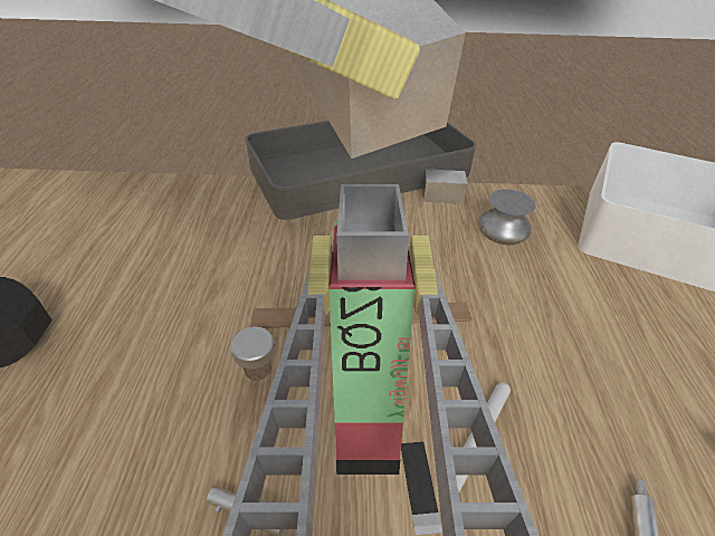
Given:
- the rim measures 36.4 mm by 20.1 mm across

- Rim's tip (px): (371, 207)
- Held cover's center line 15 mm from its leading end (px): (364, 39)
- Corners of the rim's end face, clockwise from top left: (340, 184), (398, 184), (408, 235), (336, 235)
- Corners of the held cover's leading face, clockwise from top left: (291, 60), (374, 36), (445, 127), (351, 159)
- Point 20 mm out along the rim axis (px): (372, 144)
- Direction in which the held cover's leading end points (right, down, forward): [0.01, 0.50, 0.86]
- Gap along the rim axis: 34.4 mm
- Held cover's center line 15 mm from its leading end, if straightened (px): (364, 29)
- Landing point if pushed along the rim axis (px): (363, 207)
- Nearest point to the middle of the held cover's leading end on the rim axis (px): (373, 91)

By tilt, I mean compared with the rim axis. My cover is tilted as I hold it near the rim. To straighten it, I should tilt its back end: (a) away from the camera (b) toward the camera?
a

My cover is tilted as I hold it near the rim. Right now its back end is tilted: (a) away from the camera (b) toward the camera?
b

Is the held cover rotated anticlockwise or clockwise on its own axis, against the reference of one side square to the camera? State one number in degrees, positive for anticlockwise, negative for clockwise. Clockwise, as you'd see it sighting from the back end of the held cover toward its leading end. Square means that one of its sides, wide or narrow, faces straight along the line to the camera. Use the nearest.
25

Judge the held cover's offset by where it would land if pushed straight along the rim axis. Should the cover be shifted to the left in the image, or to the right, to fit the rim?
It should be shifted to the right.

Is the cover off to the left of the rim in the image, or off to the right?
It's off to the left.

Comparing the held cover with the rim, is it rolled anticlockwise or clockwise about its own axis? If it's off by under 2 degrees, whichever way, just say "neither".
Anticlockwise

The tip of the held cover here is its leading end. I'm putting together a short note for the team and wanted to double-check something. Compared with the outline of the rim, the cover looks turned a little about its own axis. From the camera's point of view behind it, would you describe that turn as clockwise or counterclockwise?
Counterclockwise

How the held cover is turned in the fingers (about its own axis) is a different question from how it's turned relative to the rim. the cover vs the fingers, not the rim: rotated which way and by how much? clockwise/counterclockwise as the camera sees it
counterclockwise, 24°

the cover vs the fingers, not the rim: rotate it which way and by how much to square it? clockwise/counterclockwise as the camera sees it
clockwise, 24°
